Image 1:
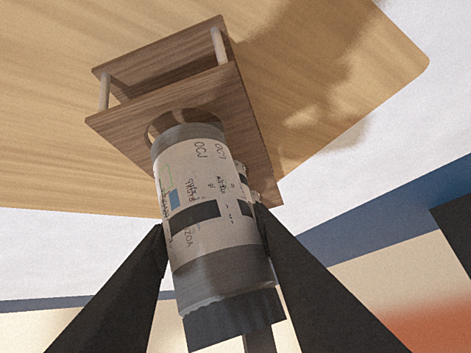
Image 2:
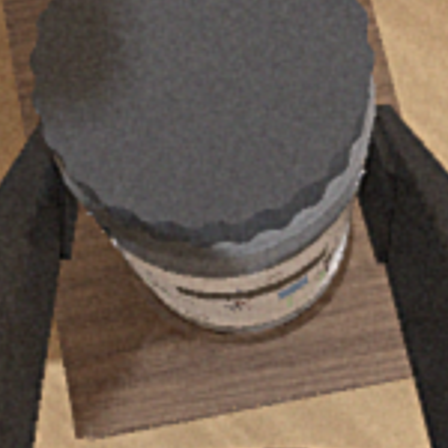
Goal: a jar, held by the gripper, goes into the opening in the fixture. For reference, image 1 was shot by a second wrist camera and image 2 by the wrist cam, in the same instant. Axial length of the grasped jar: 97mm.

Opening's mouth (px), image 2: x=236, y=227
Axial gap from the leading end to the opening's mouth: 7.7 mm
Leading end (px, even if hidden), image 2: x=238, y=227
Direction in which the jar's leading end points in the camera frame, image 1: [-0.29, -0.82, 0.49]

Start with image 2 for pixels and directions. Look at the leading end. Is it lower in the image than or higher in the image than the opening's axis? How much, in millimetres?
Lower, 1.6 mm
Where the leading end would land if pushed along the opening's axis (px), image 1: x=187, y=136

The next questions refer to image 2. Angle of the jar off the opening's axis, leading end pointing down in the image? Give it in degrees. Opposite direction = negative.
1
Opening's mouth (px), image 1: x=187, y=137
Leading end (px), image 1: x=188, y=146
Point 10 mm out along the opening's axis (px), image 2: x=239, y=217
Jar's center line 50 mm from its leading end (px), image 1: x=209, y=227
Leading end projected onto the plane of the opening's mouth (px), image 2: x=235, y=235
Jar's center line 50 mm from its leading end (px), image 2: x=222, y=163

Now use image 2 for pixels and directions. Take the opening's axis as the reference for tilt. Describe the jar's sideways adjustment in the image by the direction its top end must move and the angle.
Right, 6°

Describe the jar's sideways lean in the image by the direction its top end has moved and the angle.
Left, 6°
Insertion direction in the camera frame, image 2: [0.02, 0.26, 0.96]

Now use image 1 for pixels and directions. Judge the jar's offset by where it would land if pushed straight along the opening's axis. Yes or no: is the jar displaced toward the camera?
Yes

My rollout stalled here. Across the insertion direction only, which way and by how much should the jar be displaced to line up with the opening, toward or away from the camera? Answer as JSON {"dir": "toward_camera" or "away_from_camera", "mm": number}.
{"dir": "away_from_camera", "mm": 1.6}
